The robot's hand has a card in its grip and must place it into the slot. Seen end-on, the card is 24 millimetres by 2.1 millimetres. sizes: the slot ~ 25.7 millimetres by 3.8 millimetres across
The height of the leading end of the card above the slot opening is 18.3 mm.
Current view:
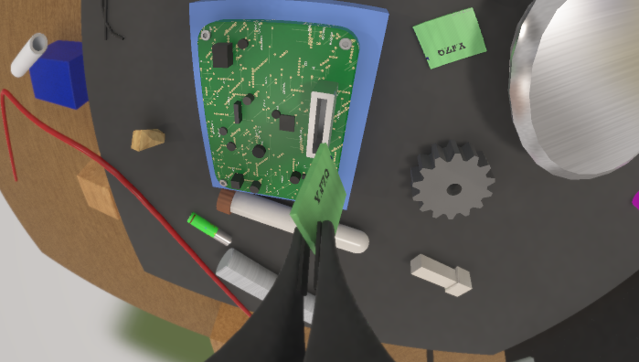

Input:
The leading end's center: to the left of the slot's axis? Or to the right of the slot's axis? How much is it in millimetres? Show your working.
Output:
Leading end at (334, 170), slot at (319, 127)
Gap along the axis ≈ 18.3 mm
Pushed straight in, it lands at (340, 143)
Its miss has a component of 24.3 px to the right
Scale that way ≈ 2.49 px/mm
Offset = 24.3 / 2.49 = 9.8 mm
So: right, 9.8 mm
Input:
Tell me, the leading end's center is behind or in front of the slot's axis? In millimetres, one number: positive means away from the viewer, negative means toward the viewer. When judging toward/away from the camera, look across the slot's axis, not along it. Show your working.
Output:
Leading end at (334, 170), slot at (319, 127)
Gap along the axis ≈ 18.3 mm
Pushed straight in, it lands at (340, 143)
Its miss has a component of 9.3 px away from the viewer
Scale that way ≈ 2.11 px/mm
Offset = 9.3 / 2.11 = 4.4 mm
So: 4.4
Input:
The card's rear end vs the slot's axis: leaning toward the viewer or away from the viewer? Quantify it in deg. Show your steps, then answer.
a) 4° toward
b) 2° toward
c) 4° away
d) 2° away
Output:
Leading end at (334, 170)
30 mm back along its center line: (311, 237)
If it were straight, that would be at (321, 235)
The difference has a component of 4.9 px away from the viewer
At about 2.17 px/mm, that's 4.9 / 2.17 = 2.3 mm
Its rear end leans asin(2.3 / 30) = 4° that way, so its leading end points toward the viewer
So: c
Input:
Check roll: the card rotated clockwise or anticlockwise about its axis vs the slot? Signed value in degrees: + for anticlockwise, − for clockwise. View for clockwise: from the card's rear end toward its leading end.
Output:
25
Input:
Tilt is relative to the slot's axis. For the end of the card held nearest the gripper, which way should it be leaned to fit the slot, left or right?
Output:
right
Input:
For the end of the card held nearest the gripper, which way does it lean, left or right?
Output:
left
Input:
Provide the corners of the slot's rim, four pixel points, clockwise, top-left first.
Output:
(317, 97), (327, 99), (320, 154), (311, 153)
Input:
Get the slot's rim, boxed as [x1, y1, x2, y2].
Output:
[311, 97, 327, 154]
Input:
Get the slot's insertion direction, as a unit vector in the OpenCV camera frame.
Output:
[0.11, -0.71, 0.70]
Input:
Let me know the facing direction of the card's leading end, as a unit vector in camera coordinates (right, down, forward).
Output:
[0.20, -0.74, 0.65]
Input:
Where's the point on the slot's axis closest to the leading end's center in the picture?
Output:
(310, 153)
